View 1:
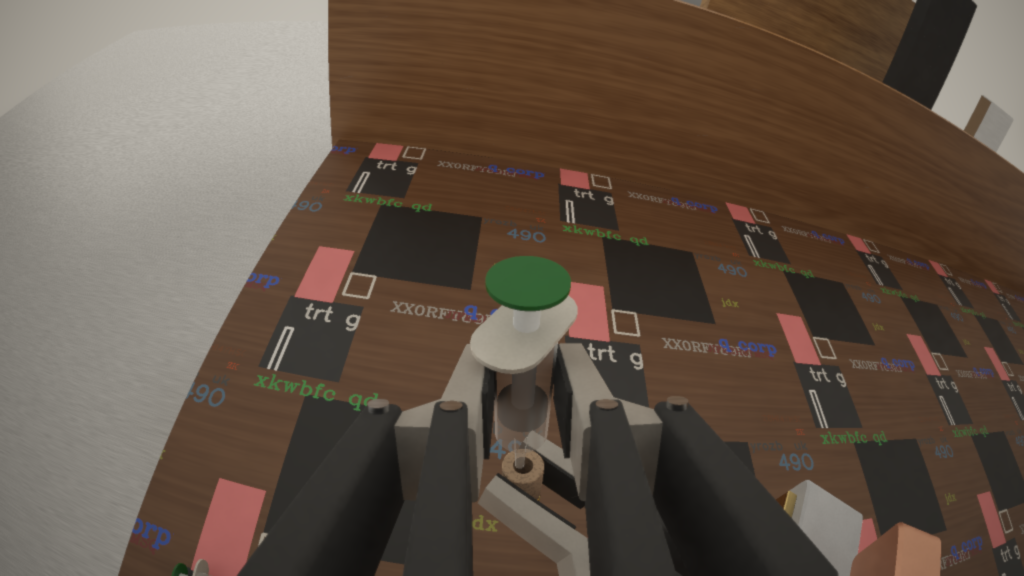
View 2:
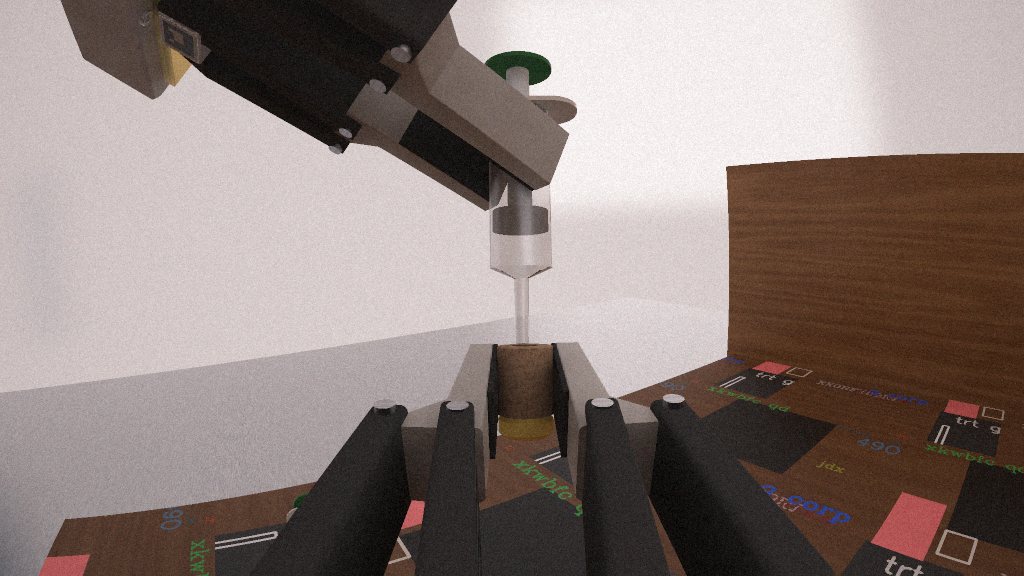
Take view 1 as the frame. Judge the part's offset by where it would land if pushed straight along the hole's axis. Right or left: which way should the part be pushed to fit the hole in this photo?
It should be pushed to the right.
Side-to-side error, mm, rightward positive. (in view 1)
-1 mm
